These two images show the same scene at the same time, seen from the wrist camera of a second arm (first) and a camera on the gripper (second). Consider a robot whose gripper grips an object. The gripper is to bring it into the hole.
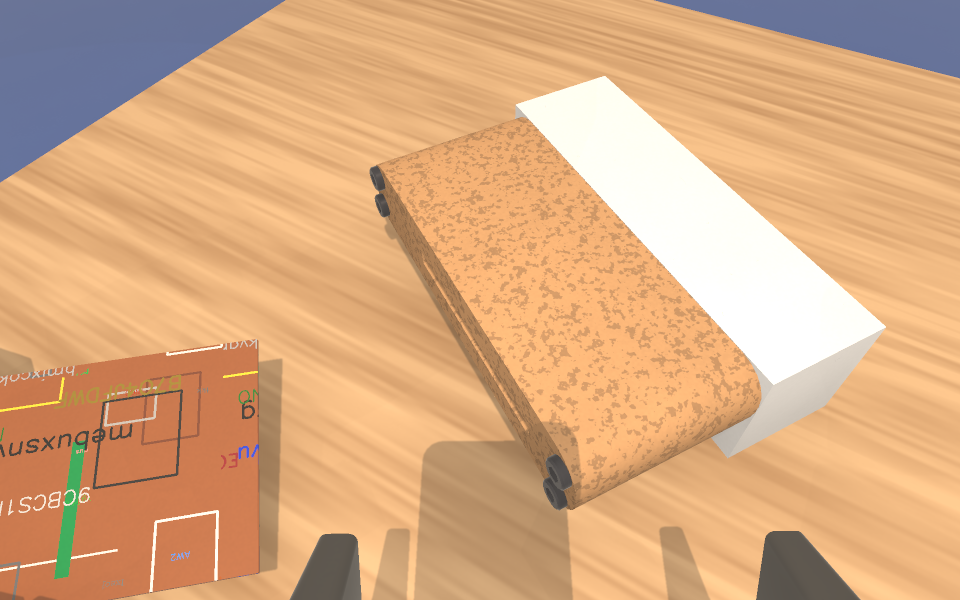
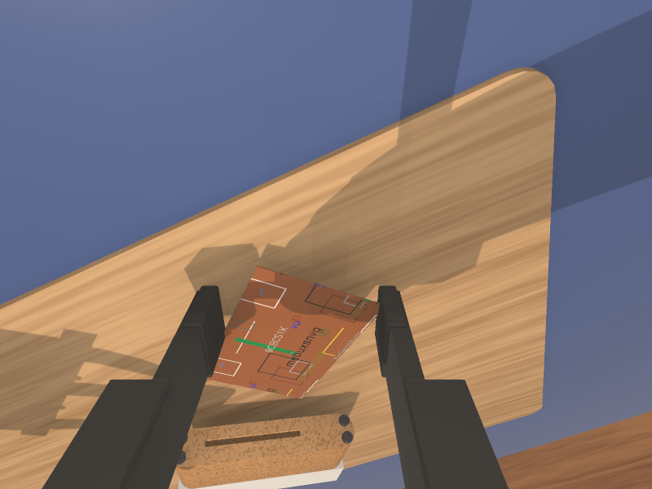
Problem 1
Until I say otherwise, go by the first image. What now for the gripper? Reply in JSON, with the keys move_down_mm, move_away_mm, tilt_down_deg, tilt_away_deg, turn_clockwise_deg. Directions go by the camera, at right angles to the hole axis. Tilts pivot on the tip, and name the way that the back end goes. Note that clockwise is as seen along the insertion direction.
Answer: {"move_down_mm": -4.3, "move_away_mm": -5.0, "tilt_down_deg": 14, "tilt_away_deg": -9, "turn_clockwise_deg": -9}
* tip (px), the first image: (258, 445)
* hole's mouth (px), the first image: (470, 335)
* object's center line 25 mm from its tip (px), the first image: (144, 464)
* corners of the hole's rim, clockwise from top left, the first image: (422, 255), (528, 426), (527, 433), (423, 262)
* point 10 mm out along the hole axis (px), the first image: (432, 351)
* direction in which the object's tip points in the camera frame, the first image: [0.99, -0.14, 0.09]
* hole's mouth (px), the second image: (254, 438)
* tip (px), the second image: (253, 388)
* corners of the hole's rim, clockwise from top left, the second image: (205, 440), (300, 430), (300, 435), (205, 446)
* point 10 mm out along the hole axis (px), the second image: (254, 432)
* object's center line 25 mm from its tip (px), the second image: (270, 364)
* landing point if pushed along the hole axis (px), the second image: (252, 427)
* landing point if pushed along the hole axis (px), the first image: (472, 354)
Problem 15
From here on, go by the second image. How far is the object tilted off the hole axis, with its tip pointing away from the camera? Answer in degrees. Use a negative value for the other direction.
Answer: -1
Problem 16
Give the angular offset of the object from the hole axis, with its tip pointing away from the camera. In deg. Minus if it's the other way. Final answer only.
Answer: -1
